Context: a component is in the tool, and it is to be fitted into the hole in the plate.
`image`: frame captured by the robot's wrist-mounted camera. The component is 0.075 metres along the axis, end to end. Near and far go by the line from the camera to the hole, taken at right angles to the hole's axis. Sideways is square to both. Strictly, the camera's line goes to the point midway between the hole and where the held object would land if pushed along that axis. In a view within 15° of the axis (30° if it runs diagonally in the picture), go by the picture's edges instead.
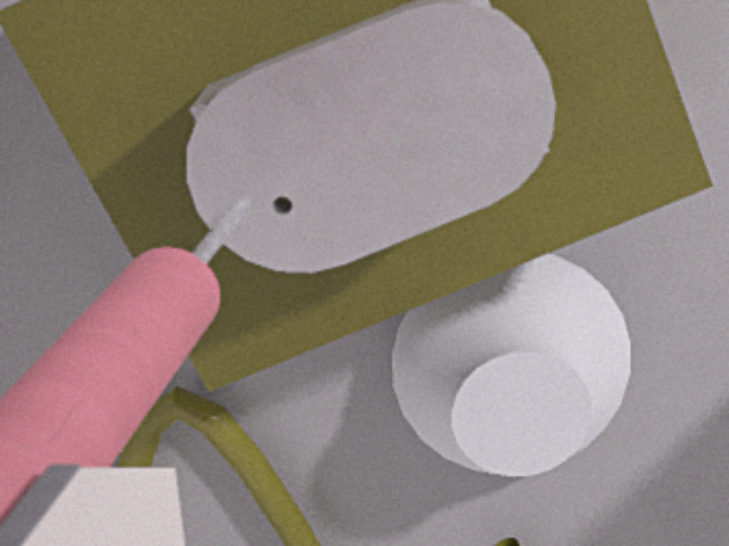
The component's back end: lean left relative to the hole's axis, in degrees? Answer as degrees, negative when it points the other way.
7
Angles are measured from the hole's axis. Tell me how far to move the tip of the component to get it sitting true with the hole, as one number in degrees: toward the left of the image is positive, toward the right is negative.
7°
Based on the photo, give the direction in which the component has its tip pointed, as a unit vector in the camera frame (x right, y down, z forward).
[0.00, -0.29, 0.96]
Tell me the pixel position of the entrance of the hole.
(282, 205)
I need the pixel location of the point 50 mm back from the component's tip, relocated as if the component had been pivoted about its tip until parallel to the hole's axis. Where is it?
(154, 420)
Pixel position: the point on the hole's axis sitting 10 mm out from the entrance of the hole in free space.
(272, 235)
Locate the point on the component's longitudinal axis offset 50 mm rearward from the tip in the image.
(63, 424)
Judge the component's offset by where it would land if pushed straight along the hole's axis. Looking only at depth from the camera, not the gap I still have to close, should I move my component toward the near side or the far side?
Toward the far side.
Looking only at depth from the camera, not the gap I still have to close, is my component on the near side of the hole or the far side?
It's on the near side.
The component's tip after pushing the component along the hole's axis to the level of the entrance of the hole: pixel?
(253, 189)
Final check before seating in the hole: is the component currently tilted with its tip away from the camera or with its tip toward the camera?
It is tilted with its tip 3° toward the camera.
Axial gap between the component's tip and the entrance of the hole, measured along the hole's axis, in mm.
3.0 mm
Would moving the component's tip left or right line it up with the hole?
Right
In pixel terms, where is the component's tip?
(249, 197)
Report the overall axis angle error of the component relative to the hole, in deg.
8 degrees
